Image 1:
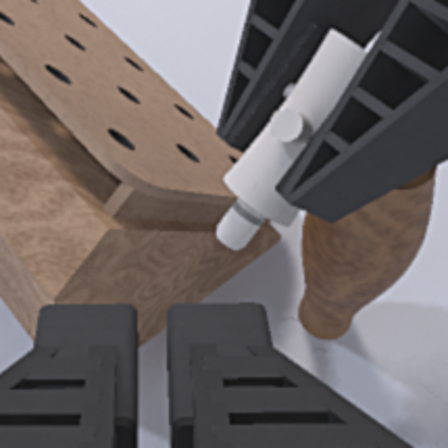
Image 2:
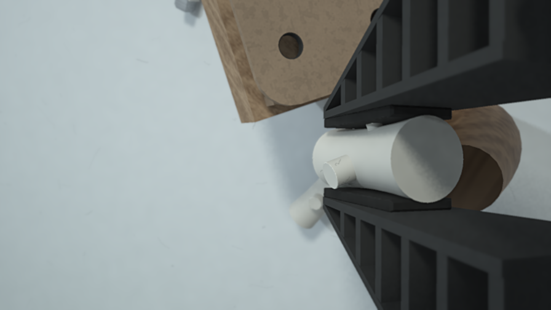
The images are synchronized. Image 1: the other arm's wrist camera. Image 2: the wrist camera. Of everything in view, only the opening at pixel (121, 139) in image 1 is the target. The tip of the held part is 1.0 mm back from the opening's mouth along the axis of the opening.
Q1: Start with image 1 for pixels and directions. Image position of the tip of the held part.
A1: (227, 242)
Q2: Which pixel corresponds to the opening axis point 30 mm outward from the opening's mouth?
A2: (205, 28)
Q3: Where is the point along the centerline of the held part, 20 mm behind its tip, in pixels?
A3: (287, 160)
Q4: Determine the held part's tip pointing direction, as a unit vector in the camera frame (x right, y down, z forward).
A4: [-0.55, 0.80, 0.23]
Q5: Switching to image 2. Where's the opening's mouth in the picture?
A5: (291, 45)
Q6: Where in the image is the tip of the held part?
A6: (323, 158)
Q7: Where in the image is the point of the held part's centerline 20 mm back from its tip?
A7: (358, 158)
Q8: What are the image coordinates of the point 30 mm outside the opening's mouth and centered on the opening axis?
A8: (340, 15)
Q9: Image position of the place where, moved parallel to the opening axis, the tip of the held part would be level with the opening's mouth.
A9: (322, 157)
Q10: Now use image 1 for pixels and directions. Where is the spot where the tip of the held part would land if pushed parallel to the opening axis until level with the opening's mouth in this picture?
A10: (223, 245)
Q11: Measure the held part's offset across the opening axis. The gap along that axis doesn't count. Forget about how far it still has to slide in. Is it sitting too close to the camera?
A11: Yes
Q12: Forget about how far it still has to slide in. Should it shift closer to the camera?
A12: No
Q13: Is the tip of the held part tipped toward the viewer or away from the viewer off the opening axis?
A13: Toward
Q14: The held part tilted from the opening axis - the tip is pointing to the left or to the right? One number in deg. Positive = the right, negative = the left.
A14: 3
